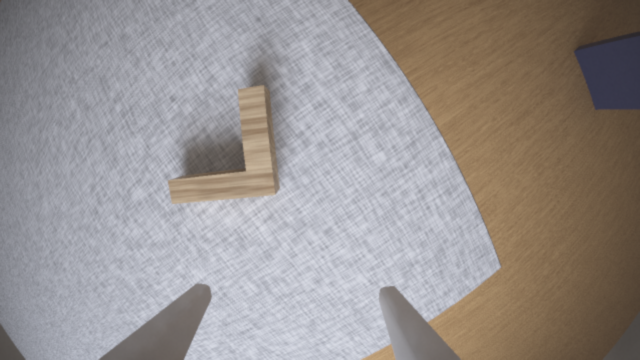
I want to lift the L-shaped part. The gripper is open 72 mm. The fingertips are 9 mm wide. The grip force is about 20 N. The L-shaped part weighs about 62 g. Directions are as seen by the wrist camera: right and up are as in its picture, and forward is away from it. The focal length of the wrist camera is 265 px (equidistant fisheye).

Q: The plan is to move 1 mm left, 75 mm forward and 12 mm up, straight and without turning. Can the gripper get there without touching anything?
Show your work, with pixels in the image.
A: Path of the gripper's tip: (292, 297) to (301, 233)
Height above the table: 145 mm to 68 mm
Nothing is in the way.
Answer: Yes.

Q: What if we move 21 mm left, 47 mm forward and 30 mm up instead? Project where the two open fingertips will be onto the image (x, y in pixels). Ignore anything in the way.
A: (205, 210) and (326, 211)

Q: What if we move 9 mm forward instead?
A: (218, 284) and (374, 286)

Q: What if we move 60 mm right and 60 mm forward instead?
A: (341, 257) and (445, 250)

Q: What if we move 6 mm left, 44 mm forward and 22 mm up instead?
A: (227, 225) and (353, 226)
